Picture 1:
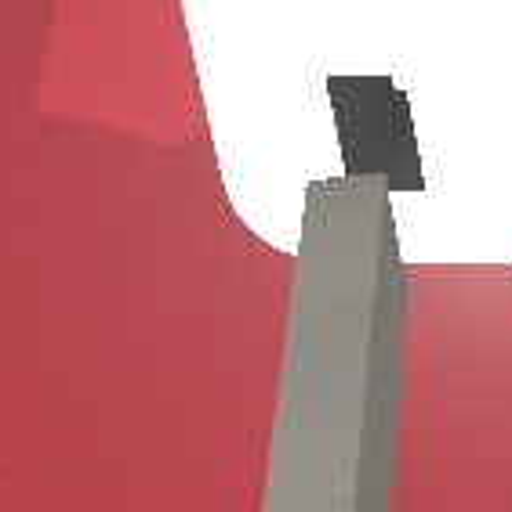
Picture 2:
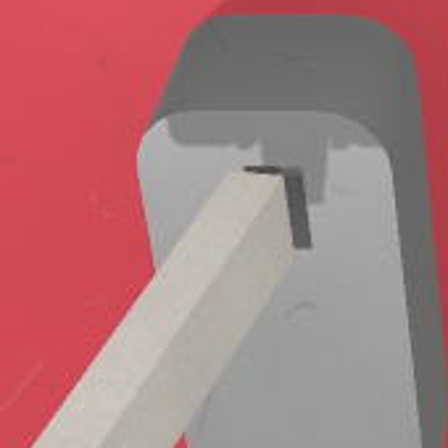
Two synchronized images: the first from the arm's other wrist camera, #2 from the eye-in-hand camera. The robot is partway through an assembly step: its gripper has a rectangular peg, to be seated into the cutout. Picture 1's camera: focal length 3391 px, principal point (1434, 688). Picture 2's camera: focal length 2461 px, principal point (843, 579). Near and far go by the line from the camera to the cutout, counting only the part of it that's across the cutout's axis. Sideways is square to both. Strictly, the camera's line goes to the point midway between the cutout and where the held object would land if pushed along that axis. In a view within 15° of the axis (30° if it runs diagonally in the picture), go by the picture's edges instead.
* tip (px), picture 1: (357, 232)
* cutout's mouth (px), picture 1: (376, 133)
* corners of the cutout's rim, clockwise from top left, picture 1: (323, 74), (404, 75), (427, 190), (347, 190)
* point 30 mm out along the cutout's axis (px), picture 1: (270, 357)
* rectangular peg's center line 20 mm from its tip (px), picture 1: (342, 378)
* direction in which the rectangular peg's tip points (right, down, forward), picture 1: [-0.20, -0.59, 0.78]
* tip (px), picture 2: (262, 214)
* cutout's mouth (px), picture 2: (278, 208)
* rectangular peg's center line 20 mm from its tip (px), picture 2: (186, 327)
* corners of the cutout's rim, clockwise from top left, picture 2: (243, 166), (301, 166), (312, 249), (256, 249)
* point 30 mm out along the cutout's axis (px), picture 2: (224, 373)
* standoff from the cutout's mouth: 7.7 mm
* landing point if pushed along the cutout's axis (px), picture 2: (275, 175)
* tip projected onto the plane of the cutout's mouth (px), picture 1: (382, 178)
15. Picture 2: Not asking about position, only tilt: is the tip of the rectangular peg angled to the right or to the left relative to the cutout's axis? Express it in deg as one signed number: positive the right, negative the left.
9.1
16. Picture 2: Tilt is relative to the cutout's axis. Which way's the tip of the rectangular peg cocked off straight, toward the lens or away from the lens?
Toward
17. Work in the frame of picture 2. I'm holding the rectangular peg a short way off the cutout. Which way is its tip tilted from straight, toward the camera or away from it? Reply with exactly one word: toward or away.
toward
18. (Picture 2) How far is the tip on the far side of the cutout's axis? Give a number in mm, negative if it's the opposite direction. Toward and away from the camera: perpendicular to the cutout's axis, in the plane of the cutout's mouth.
-3.5
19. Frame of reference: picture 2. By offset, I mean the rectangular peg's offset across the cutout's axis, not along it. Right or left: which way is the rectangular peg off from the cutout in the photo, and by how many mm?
Left, 1.3 mm
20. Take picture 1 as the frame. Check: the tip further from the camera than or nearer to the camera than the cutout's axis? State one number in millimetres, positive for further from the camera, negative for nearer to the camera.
3.3
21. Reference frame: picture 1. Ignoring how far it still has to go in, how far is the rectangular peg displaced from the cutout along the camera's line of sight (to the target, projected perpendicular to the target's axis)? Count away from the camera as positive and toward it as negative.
+3.3 mm
